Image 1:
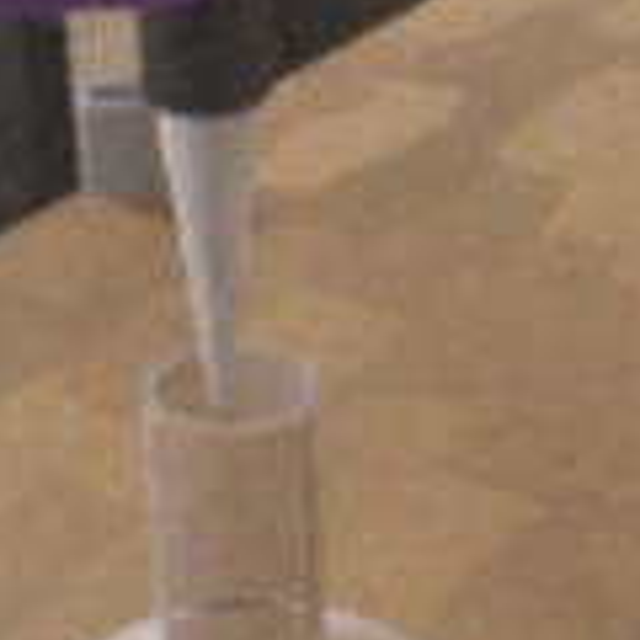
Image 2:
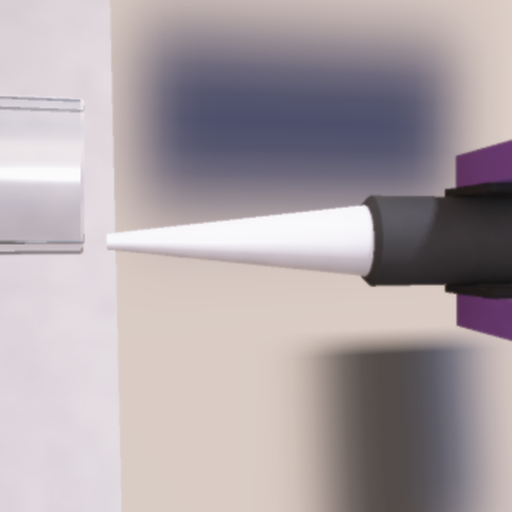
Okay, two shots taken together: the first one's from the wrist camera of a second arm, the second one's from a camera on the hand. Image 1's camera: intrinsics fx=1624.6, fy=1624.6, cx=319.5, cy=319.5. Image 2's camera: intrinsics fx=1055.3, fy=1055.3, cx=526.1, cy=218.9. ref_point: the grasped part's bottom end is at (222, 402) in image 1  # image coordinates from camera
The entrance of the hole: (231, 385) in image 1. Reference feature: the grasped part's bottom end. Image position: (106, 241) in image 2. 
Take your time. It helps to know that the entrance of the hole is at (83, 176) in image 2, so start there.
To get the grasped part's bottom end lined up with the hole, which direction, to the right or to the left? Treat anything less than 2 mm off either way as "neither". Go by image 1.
neither
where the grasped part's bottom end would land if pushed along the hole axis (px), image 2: (83, 242)
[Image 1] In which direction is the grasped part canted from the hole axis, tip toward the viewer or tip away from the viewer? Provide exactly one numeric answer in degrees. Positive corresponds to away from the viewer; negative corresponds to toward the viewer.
0
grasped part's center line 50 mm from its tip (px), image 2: (445, 240)
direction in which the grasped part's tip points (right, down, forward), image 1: [0.01, 0.89, 0.46]
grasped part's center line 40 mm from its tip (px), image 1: (206, 70)
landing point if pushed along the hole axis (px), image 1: (224, 425)
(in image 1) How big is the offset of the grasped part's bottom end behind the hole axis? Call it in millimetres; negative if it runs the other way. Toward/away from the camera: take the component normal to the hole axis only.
-9
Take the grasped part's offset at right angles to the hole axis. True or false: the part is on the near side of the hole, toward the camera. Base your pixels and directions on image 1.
True
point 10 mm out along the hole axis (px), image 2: (159, 177)
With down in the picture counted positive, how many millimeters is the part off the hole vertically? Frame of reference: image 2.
9 mm
